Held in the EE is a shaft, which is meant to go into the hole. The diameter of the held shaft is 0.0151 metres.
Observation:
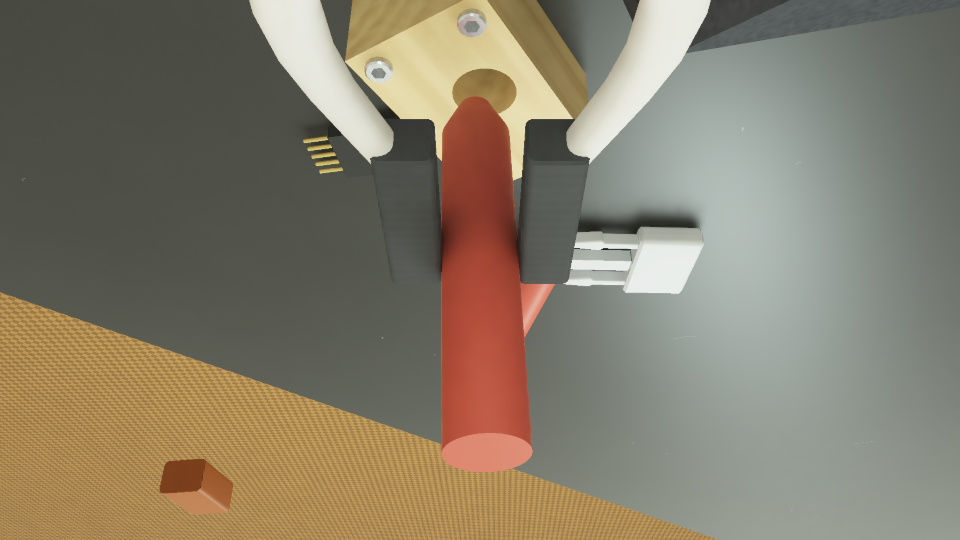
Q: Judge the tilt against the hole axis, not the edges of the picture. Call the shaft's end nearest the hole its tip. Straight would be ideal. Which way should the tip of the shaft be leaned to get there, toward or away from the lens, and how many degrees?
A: Toward the lens, 3°
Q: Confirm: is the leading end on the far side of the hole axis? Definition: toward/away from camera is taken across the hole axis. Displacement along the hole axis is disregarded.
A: no
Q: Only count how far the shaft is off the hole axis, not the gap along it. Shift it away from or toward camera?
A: Away
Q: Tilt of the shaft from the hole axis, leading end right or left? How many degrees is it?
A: 1° left
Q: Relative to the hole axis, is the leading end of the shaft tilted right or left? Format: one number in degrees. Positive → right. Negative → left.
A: -1
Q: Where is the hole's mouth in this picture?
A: [484, 93]
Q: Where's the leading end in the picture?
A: [474, 109]
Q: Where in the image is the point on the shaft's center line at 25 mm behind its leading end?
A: [477, 189]
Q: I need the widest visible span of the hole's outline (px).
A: 64
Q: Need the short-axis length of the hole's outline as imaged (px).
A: 47
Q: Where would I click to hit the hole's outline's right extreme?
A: [516, 92]
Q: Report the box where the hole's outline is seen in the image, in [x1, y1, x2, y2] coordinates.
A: [452, 68, 516, 116]
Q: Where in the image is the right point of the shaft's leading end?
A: [491, 108]
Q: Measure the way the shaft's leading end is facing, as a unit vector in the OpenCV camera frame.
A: [-0.03, -0.79, 0.61]
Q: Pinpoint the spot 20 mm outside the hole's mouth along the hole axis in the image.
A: [485, 156]
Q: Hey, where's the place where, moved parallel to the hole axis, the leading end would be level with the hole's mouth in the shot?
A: [474, 85]
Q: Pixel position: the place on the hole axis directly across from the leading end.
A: [484, 117]
